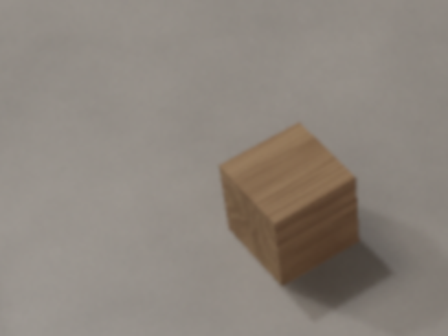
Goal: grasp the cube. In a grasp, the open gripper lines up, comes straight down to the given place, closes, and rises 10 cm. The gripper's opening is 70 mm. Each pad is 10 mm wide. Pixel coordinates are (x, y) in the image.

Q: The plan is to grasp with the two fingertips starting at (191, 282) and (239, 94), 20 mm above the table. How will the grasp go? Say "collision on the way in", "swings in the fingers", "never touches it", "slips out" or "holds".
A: slips out
